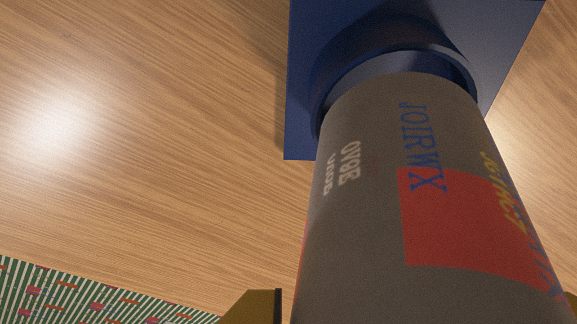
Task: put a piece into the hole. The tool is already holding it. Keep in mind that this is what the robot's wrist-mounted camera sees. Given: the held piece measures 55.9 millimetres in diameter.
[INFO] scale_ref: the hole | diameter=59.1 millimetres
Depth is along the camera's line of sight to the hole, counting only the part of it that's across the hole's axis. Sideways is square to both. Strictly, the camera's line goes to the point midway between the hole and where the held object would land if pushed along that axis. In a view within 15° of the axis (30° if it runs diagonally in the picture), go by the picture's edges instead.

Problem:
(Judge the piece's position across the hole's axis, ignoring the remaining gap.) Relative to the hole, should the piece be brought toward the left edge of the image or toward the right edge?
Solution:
It should be brought toward the right edge.
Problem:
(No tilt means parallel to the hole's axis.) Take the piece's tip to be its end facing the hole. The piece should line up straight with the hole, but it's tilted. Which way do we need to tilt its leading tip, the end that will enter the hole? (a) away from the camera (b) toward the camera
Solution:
b
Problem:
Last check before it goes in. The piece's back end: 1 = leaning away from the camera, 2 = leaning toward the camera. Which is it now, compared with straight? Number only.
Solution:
2
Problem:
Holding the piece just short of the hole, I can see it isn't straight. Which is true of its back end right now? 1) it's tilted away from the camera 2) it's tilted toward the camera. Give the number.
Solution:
2
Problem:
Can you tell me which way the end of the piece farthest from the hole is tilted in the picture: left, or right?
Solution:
Left
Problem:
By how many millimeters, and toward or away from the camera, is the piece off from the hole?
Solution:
3.7 mm toward the camera.
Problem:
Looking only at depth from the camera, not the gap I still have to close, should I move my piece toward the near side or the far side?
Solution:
Toward the far side.
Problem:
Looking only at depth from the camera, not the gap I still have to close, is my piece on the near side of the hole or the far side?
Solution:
It's on the near side.
